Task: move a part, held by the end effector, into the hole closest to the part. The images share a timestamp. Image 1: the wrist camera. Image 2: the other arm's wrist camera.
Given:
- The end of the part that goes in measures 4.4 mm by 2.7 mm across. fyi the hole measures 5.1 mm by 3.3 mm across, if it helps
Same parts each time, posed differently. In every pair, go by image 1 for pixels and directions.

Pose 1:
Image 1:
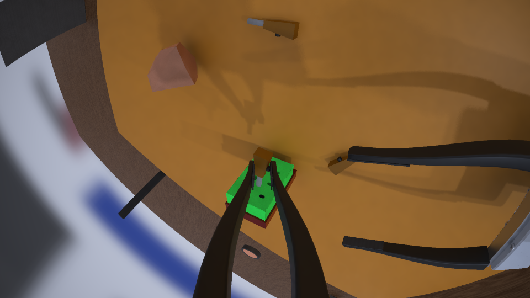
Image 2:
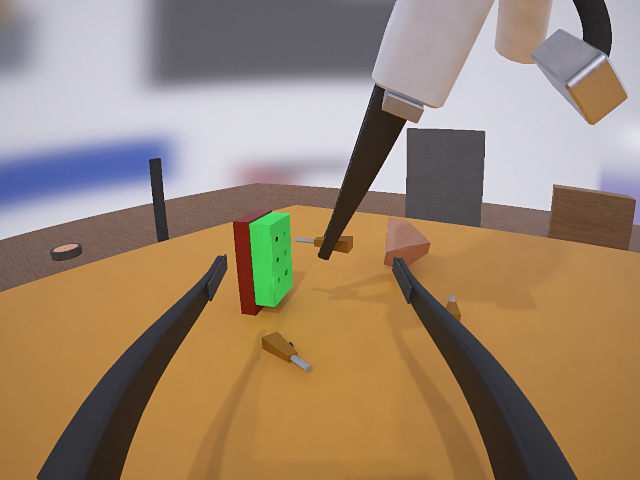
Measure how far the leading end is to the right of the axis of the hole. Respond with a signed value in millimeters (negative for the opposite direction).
-3
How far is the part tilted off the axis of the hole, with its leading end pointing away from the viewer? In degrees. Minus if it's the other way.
3
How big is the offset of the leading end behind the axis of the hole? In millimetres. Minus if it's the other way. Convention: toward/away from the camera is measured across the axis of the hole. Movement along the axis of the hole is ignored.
2
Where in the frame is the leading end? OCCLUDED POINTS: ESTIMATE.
(258, 185)
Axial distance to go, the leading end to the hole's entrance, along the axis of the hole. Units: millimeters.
12 mm

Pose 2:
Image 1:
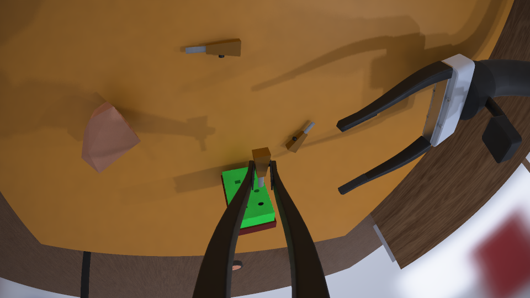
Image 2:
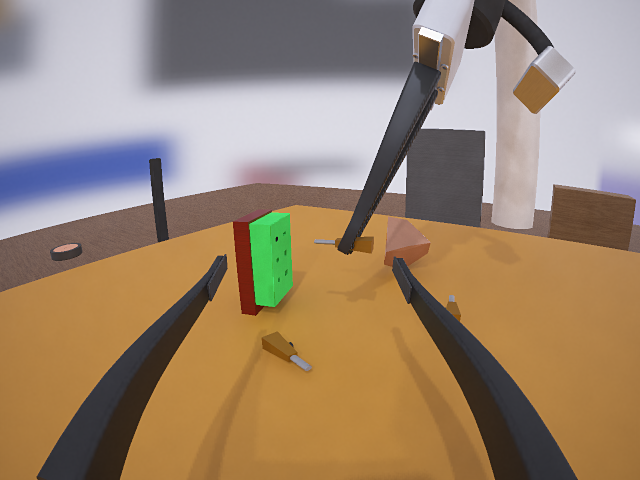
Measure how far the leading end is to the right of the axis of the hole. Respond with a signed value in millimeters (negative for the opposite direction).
0
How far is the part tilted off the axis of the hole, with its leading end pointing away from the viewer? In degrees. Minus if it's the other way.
0
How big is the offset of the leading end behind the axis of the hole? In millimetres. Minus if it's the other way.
0
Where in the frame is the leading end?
(260, 186)
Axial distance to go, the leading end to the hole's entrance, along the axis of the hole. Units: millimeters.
26 mm

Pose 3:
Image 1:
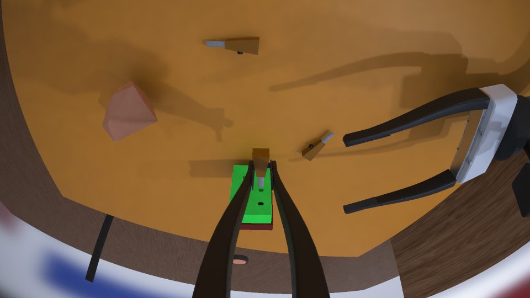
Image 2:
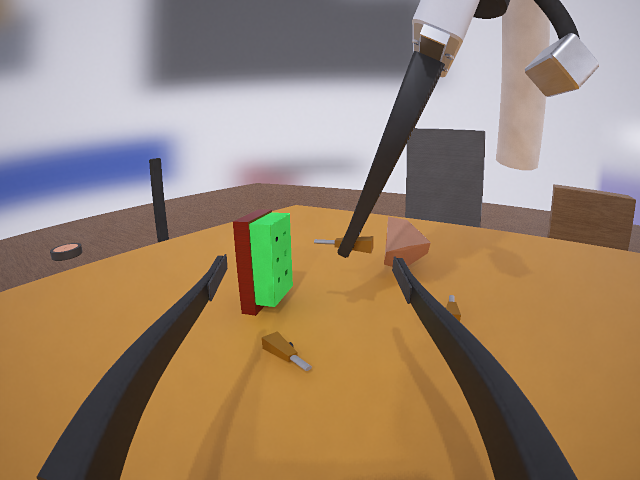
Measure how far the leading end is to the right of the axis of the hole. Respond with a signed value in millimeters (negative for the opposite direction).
0
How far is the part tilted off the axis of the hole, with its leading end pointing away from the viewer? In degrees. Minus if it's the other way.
0
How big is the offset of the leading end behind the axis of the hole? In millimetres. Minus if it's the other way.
0
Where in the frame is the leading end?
(260, 186)
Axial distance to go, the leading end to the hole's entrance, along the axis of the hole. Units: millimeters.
26 mm

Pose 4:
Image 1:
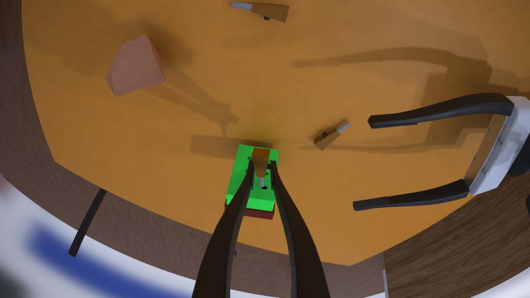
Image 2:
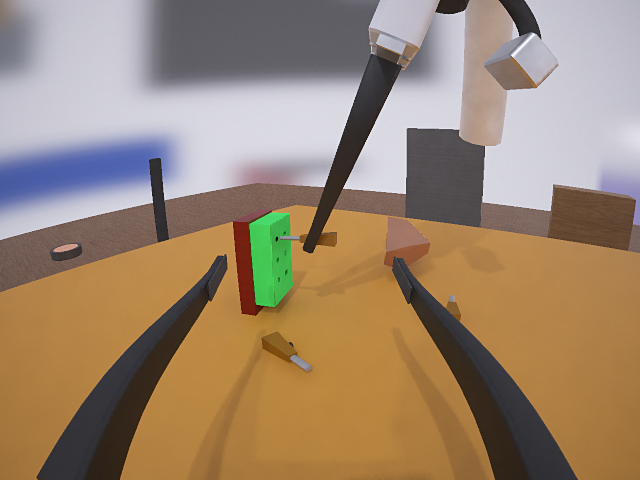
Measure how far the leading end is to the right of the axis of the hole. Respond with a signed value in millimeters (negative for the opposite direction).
-3
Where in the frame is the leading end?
(260, 186)
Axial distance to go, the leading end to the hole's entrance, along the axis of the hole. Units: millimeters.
2 mm
